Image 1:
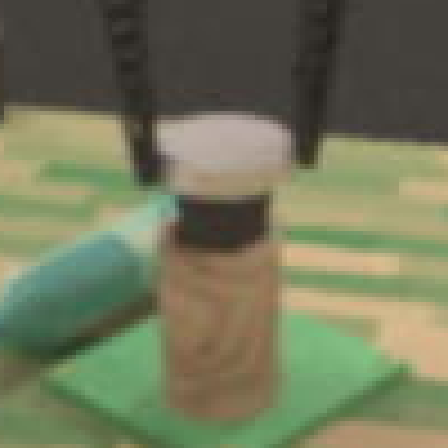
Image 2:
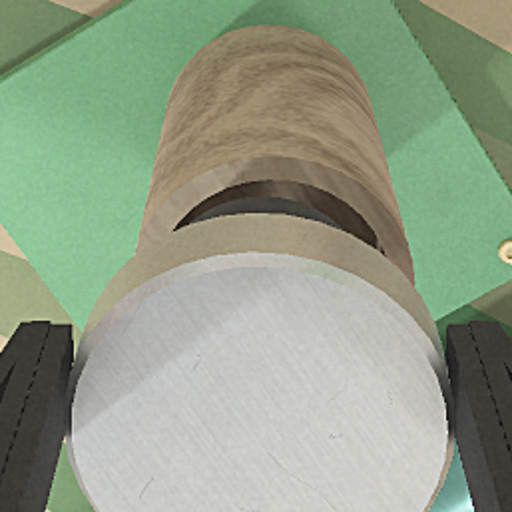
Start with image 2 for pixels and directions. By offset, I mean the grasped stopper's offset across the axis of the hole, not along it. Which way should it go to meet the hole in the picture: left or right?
Right
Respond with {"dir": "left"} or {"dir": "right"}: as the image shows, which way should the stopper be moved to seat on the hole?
{"dir": "right"}
